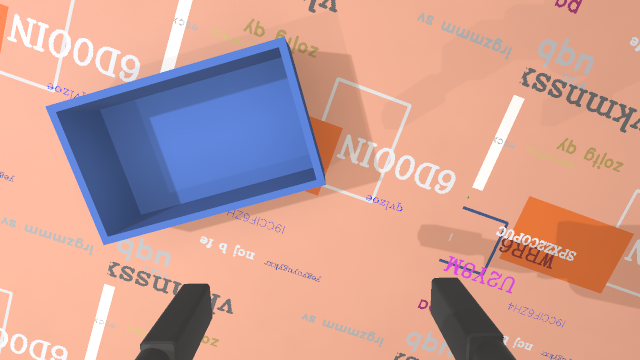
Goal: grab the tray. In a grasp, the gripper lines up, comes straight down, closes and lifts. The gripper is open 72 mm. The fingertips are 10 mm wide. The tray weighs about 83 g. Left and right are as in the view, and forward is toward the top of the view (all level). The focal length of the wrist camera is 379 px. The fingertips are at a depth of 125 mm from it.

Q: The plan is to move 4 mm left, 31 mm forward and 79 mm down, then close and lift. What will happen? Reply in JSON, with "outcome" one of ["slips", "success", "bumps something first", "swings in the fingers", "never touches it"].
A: {"outcome": "never touches it"}

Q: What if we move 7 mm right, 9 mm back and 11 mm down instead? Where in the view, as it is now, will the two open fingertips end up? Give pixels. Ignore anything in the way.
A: (240, 307) and (438, 302)

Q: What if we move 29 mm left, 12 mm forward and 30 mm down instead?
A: (156, 234) and (337, 230)

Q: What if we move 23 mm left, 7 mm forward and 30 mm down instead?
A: (173, 247) and (353, 243)
